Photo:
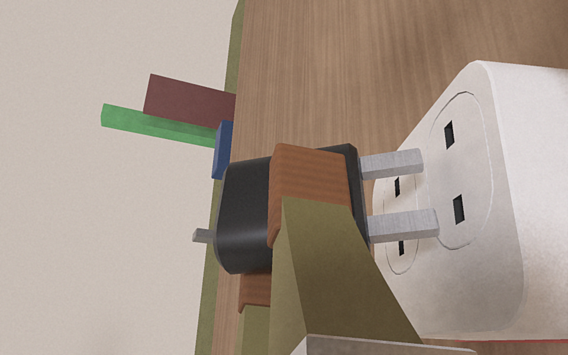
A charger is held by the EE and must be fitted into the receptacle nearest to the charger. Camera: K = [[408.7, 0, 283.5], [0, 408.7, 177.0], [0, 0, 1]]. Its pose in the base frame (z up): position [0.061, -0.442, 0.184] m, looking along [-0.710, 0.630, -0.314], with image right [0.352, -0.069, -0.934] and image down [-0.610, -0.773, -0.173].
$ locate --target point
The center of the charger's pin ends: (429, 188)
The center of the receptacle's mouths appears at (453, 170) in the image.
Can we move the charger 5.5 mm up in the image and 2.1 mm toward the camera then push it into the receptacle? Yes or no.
No. Tilt the charger's rear end 13° up in the image and 17° toward the camera, pivoting on its tip. Roll it 18° clockwise, as seen from its rear end. Then make that move, and push it straight in.
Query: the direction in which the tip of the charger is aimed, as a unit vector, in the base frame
[0.59, -0.09, -0.80]
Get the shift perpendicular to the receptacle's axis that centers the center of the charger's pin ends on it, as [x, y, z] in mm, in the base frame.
[5.1, 2.7, 1.1]
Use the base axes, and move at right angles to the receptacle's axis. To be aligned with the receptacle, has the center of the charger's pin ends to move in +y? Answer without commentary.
Yes
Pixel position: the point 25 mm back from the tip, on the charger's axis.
(339, 201)
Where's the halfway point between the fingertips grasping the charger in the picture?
(287, 202)
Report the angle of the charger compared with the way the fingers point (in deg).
92°
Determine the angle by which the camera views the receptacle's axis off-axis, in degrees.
63°
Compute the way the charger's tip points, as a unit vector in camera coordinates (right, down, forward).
[0.96, -0.15, -0.23]
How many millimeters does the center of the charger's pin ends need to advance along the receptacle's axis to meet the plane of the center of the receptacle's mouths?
5.4 mm
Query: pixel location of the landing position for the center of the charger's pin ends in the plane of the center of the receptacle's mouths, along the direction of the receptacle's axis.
(448, 190)
